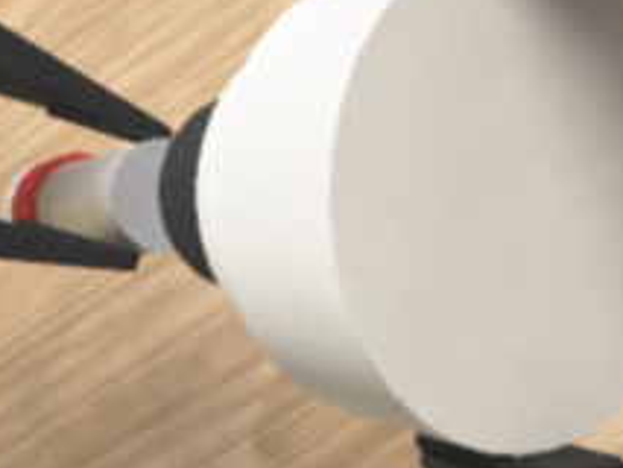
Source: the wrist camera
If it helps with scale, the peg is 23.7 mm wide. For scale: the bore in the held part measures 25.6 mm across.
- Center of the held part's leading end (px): (247, 192)
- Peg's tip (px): (165, 195)
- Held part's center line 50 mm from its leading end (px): (441, 192)
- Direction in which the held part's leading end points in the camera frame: [-0.44, 0.04, 0.90]
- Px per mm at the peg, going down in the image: 4.8
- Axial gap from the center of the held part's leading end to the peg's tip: 49.9 mm
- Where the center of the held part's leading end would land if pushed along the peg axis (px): (144, 204)

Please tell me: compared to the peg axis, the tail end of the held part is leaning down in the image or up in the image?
Down

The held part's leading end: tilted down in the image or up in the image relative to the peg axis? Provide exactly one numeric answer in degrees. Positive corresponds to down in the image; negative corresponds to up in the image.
-4

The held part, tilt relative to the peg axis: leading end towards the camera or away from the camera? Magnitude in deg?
Towards, 3 deg

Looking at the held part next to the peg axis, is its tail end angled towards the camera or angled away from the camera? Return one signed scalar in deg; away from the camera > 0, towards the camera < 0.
3

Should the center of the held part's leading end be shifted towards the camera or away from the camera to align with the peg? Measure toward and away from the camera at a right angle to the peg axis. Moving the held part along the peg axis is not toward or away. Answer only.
Away

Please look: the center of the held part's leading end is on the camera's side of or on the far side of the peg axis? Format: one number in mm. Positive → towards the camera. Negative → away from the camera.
4.8
